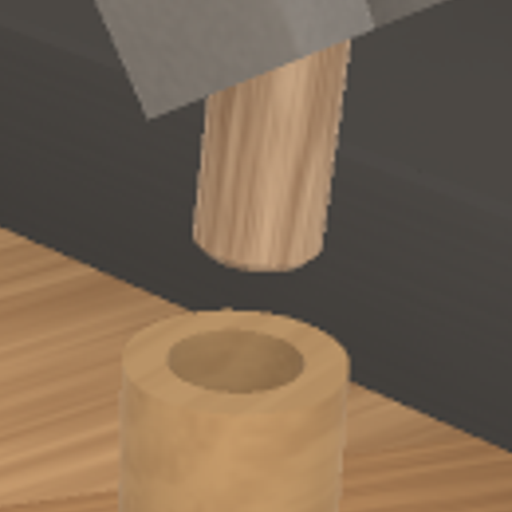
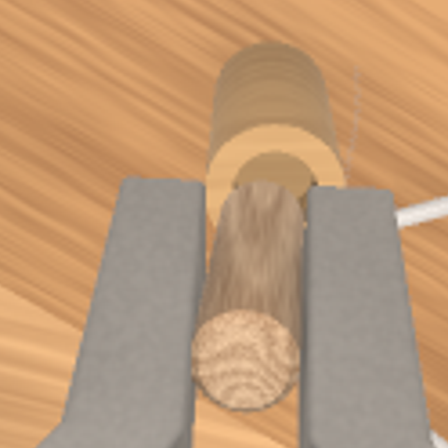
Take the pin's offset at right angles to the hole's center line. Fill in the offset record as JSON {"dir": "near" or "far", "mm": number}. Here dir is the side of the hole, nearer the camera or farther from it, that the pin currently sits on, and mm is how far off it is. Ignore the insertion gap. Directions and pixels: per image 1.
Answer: {"dir": "far", "mm": 1.1}

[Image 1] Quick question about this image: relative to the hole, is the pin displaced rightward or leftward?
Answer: It's displaced rightward.

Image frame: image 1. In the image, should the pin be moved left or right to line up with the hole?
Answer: Left

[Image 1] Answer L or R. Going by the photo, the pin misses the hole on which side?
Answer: R

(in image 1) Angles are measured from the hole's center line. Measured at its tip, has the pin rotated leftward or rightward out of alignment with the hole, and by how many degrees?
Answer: Leftward, 4°
